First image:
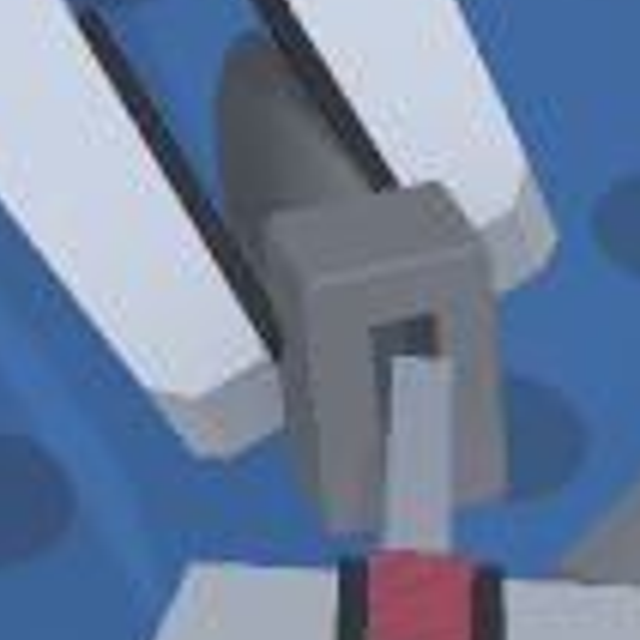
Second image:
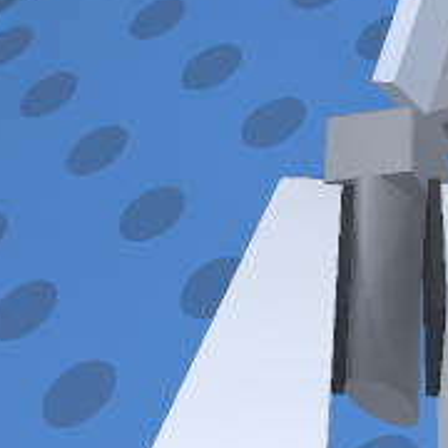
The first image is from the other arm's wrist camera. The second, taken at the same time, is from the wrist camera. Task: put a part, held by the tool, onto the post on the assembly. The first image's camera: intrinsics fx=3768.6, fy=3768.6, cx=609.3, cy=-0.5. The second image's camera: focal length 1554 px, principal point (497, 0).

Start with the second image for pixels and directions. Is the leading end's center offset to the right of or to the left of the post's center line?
right

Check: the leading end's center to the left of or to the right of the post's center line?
right

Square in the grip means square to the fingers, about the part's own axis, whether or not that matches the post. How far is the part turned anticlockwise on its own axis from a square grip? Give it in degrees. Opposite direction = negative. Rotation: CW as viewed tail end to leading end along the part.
21

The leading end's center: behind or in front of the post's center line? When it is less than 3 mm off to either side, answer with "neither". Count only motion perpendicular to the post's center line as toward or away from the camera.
neither

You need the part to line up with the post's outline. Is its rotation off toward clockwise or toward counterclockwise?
It's off toward clockwise.

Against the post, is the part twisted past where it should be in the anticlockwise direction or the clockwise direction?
clockwise

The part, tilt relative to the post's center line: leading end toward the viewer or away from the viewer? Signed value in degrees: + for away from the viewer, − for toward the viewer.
10

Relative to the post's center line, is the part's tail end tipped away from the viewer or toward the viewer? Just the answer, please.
toward

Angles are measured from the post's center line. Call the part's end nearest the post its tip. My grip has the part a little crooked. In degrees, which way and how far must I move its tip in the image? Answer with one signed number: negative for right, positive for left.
-14°

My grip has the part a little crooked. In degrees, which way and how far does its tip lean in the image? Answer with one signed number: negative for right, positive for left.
14°

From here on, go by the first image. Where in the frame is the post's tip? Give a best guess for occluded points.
(416, 430)

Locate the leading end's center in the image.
(409, 394)

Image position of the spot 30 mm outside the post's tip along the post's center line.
(421, 188)

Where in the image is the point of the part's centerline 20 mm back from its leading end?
(310, 233)

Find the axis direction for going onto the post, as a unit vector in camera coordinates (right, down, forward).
[0.04, 0.38, -0.92]

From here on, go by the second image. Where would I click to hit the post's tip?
(399, 98)

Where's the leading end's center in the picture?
(392, 142)

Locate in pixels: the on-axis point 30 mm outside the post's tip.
(319, 343)

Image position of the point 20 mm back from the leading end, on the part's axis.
(386, 305)

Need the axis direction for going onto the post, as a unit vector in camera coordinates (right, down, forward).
[0.27, -0.87, 0.41]

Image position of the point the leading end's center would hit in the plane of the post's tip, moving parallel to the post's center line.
(405, 101)

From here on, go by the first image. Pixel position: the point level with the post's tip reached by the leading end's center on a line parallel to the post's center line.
(408, 442)

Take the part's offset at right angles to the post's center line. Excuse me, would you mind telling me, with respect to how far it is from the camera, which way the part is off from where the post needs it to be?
Too far from the camera

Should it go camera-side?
Yes.
